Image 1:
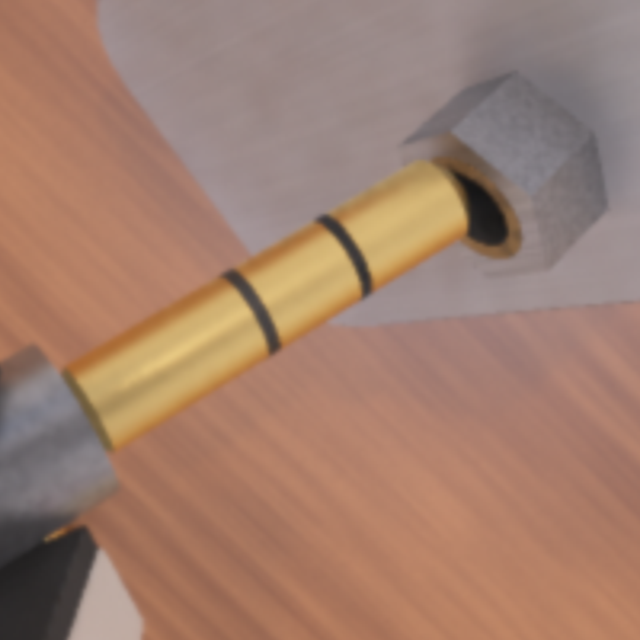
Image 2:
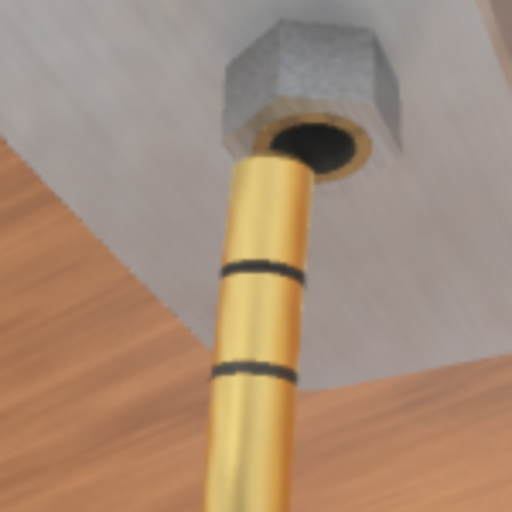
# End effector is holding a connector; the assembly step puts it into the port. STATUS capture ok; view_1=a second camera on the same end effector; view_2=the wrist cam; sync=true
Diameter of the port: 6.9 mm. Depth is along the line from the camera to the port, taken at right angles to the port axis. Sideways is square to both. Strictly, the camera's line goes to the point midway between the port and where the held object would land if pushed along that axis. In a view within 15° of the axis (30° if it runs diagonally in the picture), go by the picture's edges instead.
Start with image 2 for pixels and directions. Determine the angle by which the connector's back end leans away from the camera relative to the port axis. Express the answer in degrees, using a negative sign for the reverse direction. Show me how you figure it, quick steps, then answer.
If it were straight, the connector would be seen about 54° from end-on
It's seen about 66° from end-on
Its back end leans 66 - 54 = 12° away from the camera, so its tip points toward the camera
Answer: 12

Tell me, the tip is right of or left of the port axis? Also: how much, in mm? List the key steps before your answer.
Tip at (274, 163), port at (312, 149)
Gap along the axis ≈ 1.8 mm
Pushed straight in, it lands at (274, 144)
Its miss has a component of 37.8 px left
Scale that way ≈ 12.87 px/mm
Offset = 37.8 / 12.87 = 2.9 mm
Answer: left, 2.9 mm

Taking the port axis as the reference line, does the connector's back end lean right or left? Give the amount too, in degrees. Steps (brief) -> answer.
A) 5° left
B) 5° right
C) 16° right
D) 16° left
Tip at (274, 163)
20 mm back along its center line: (251, 419)
If it were straight, that would be at (274, 400)
The difference has a component of 24.6 px left
At about 14.08 px/mm, that's 24.6 / 14.08 = 1.7 mm
Its back end leans asin(1.7 / 20) = 5° that way, so its tip points right
Answer: A

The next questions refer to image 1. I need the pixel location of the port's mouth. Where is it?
(470, 208)

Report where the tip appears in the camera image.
(449, 192)

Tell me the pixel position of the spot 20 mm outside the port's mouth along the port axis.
(282, 390)

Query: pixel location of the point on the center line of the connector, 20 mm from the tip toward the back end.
(209, 337)

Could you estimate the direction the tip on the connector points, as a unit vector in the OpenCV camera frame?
[0.81, -0.47, 0.35]

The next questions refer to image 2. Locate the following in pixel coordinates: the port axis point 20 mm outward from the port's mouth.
(315, 380)

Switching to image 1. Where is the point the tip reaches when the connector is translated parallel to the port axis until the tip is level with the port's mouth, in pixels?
(465, 178)

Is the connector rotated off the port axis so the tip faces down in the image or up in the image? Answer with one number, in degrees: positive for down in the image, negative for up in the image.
11
